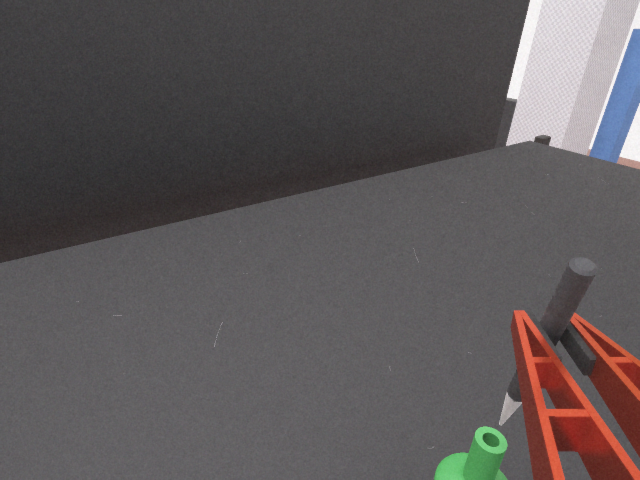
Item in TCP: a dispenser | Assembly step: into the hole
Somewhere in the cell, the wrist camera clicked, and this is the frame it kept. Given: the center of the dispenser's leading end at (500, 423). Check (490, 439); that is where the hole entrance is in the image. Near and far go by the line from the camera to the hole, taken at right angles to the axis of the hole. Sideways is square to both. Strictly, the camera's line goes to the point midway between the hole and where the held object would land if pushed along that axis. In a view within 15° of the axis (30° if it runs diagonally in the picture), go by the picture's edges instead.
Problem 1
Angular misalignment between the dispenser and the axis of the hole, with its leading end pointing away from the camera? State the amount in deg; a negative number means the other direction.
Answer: 15
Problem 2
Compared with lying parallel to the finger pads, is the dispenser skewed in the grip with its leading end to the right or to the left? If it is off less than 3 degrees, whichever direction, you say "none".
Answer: none
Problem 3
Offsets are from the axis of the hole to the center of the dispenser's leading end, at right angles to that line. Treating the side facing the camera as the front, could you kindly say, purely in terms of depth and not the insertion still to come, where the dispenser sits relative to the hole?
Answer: In front of it
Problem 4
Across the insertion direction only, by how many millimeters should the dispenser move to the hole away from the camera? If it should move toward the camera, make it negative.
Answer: +2.1 mm
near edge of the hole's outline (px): (488, 445)
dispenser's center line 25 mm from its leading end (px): (516, 393)
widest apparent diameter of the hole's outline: 19 px
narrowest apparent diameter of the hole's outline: 12 px
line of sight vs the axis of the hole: 43 degrees
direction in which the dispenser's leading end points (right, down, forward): [0.05, 0.73, 0.68]
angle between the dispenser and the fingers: 74 degrees
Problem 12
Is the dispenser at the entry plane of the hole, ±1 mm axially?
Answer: no
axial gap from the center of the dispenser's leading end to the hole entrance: 13.1 mm
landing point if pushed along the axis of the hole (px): (493, 445)
